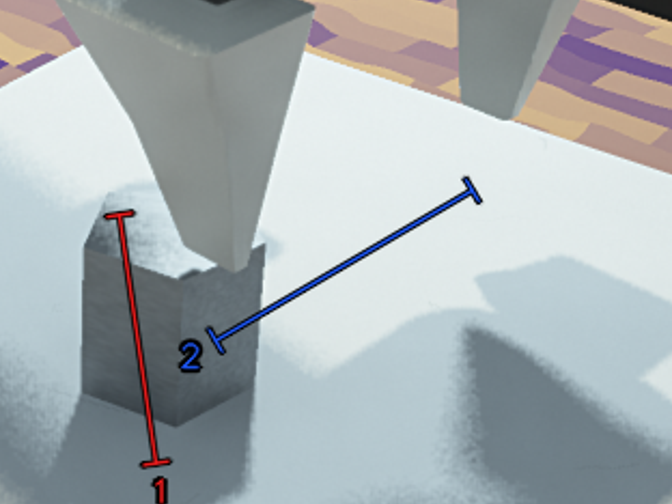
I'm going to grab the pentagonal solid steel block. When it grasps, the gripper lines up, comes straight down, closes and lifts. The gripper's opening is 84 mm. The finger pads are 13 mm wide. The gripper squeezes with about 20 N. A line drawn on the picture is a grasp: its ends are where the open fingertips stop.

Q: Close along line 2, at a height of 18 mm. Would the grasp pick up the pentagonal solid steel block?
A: No
